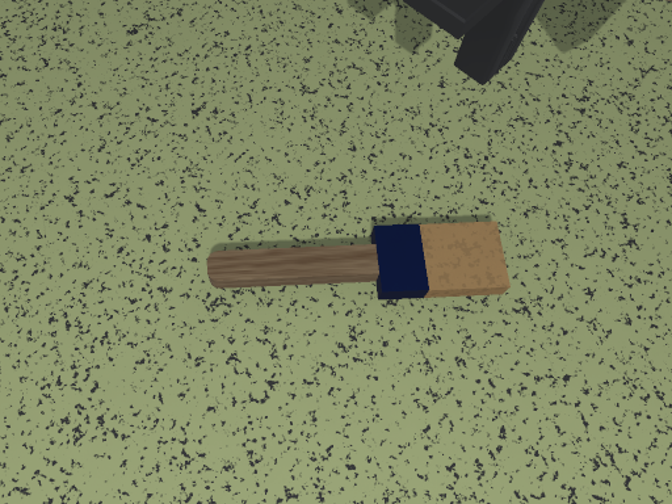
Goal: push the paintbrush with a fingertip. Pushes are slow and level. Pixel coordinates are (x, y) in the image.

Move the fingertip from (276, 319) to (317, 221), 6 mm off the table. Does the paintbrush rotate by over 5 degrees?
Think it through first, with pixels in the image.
In the image, it goes mostly up.
The center of mass is at (378, 262).
The push's line passes left of the center of mass.
Pushing up, left of the center of mass, turns it clockwise.
Answer: Yes
